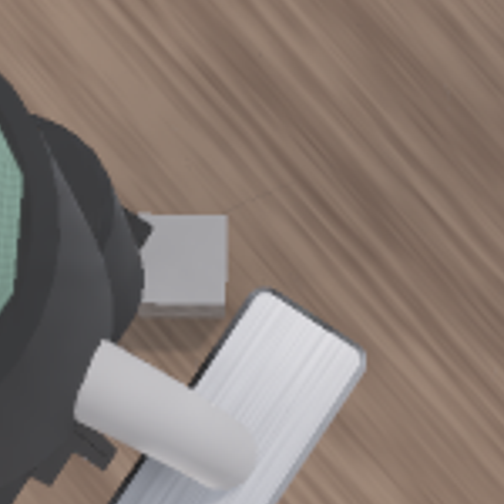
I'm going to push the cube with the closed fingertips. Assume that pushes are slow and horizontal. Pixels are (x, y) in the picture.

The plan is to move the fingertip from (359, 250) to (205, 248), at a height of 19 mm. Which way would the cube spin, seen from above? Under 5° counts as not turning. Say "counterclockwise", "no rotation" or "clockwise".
counterclockwise
